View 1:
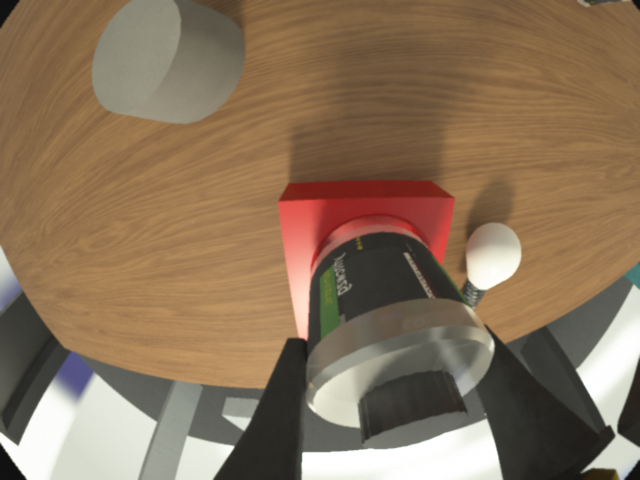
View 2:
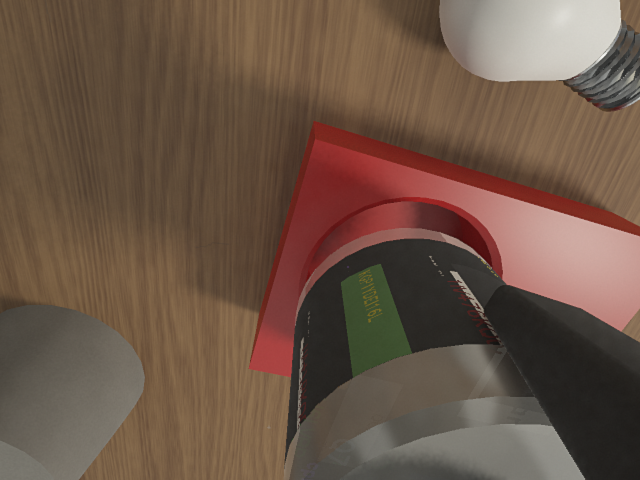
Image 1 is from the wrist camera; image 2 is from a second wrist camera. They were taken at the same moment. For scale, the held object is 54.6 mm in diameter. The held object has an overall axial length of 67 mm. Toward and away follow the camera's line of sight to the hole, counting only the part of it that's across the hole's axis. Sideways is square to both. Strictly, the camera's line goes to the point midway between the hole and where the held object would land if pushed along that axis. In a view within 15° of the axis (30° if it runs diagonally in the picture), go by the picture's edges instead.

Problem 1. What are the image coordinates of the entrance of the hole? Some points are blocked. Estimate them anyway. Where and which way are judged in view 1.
(373, 271)
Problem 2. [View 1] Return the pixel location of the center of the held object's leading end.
(372, 280)
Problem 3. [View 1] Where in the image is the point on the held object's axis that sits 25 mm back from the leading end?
(385, 321)
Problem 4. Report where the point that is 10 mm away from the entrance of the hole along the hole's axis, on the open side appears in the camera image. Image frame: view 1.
(377, 284)
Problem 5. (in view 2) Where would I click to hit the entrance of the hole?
(400, 293)
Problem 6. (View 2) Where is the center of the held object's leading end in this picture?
(396, 317)
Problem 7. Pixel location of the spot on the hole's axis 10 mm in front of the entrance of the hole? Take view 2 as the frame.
(408, 314)
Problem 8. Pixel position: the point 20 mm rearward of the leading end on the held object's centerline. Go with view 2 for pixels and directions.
(413, 370)
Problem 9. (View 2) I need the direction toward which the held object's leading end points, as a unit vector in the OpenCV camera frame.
[-0.01, -0.40, 0.91]
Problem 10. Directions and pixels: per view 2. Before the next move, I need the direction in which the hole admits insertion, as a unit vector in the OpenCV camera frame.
[-0.03, -0.44, 0.90]
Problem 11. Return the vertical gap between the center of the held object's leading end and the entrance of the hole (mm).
10
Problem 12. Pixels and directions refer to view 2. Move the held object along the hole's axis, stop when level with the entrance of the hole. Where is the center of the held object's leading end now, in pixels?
(389, 296)
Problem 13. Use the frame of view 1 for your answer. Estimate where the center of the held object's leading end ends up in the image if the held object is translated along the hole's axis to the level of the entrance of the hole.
(369, 267)
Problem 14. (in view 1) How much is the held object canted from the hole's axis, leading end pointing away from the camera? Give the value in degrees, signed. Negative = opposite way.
1
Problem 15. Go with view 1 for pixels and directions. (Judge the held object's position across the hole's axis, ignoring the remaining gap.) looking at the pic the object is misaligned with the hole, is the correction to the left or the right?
to the right
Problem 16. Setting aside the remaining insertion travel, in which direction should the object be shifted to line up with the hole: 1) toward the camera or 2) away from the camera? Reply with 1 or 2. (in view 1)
2
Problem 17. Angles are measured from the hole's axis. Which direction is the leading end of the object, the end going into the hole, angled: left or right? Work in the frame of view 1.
left
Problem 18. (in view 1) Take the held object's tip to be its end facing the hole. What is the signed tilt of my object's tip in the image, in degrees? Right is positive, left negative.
-2°
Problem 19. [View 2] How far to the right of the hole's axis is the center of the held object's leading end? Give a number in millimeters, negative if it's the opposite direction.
-3
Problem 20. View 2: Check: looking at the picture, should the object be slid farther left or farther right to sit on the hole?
Farther right
